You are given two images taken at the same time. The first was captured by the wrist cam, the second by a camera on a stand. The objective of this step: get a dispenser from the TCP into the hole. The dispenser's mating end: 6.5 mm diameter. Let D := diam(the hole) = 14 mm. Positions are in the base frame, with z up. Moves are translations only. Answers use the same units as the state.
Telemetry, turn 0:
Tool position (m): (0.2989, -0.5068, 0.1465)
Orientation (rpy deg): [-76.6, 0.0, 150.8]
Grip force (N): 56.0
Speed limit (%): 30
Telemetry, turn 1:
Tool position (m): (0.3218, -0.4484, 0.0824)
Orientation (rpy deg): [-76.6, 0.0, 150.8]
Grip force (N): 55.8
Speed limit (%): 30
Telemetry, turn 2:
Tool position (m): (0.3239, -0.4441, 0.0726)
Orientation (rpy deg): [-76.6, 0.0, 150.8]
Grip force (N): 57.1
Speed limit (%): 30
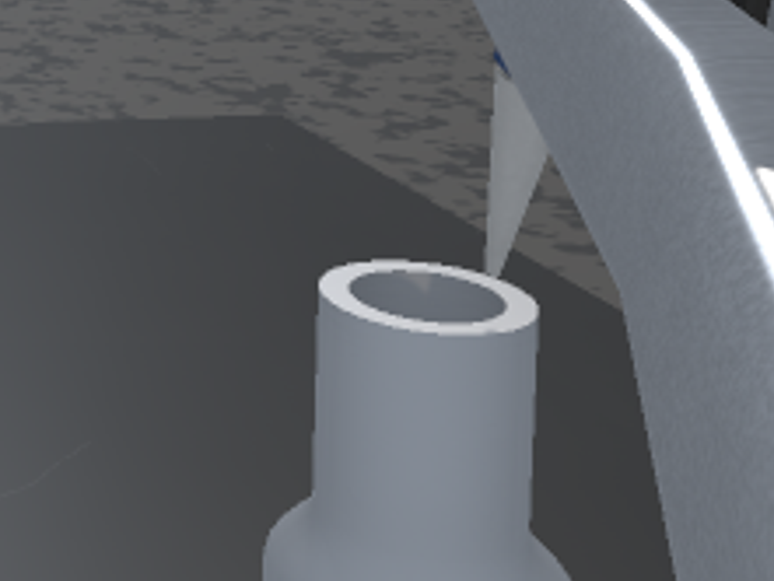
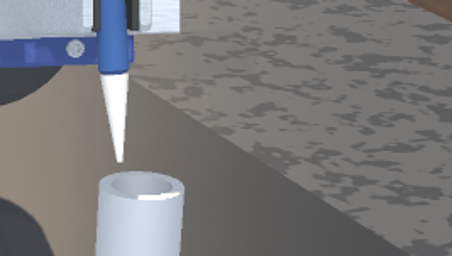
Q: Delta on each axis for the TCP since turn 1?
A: (0.0021, 0.0043, -0.0098)
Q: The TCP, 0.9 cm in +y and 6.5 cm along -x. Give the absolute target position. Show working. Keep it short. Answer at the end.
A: Now at (0.3239, -0.4441, 0.0726)
Move by (-0.0650, 0.0090, 0.0000)
x: 0.3239 - 0.0650 = 0.2589
y: -0.4441 + 0.0090 = -0.4351
z: 0.0726 + 0.0000 = 0.0726
=> (0.2589, -0.4351, 0.0726)
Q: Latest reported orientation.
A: [-76.6, 0.0, 150.8]
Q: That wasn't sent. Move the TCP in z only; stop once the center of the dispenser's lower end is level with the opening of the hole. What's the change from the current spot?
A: (0.0000, 0.0000, -0.0041)
